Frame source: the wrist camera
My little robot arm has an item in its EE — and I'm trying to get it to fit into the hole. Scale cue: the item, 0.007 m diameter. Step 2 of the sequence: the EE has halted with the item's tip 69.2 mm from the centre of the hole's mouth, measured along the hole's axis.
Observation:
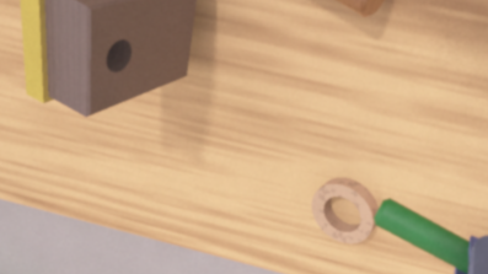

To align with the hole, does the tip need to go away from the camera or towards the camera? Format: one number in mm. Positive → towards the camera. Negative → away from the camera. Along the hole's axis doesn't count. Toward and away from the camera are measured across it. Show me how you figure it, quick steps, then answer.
Tip at (378, 209), hole at (119, 56)
Gap along the axis ≈ 69.2 mm
Pushed straight in, it lands at (92, 48)
Its miss has a component of 27.3 px towards the camera
Scale that way ≈ 3.12 px/mm
Offset = 27.3 / 3.12 = 8.8 mm
Answer: -8.8
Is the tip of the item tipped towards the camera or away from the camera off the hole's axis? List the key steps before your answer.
If it were straight, the item would be seen about 82° from end-on
It's seen about 90° from end-on
Its tail end leans 90 - 82 = 8° away from the camera, so its tip points towards the camera
Answer: towards
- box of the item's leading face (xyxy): [373, 199, 383, 218]
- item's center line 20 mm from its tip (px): (456, 251)
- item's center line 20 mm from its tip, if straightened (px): (456, 253)
